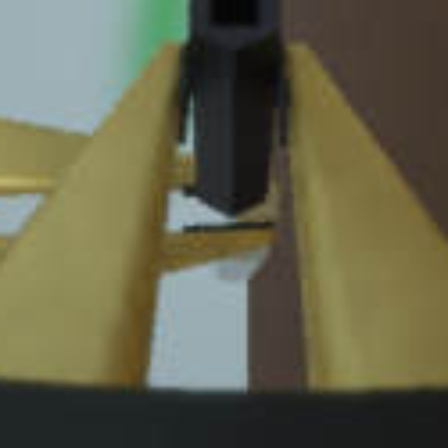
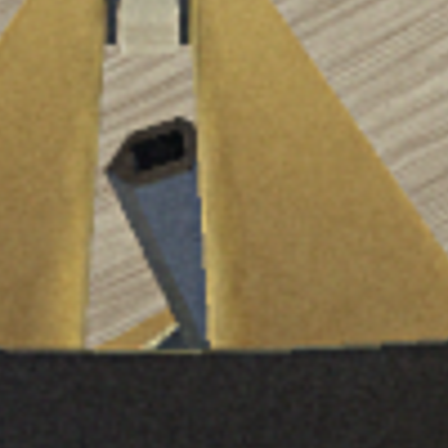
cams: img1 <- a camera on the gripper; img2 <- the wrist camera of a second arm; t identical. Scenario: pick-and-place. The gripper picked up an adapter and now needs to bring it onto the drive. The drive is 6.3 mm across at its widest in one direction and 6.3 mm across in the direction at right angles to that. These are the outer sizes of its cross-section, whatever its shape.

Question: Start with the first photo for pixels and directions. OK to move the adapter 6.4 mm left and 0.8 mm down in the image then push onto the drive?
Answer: Not yet. That move goes the wrong way. Tilt the adapter's rear end 19° down in the image, pivoting on its leading end. Shift the adapter 6.4 mm right and 0.8 mm down in the image. Then push it straight on.
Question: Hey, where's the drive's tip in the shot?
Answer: [263, 198]
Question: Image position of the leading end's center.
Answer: [232, 184]
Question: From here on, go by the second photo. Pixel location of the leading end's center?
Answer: [157, 150]
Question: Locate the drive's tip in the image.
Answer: [148, 40]
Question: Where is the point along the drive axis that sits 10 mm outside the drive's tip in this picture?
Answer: [148, 108]
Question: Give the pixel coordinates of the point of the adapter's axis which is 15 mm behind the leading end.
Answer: [195, 238]
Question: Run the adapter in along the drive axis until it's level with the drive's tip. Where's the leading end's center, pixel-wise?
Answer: [158, 68]
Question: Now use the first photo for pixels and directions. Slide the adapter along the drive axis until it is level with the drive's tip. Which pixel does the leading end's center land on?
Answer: [230, 194]
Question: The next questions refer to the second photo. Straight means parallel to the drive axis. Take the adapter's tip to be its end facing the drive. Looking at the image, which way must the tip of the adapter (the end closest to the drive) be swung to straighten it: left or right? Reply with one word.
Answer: right
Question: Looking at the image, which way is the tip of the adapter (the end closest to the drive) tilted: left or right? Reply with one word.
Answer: left
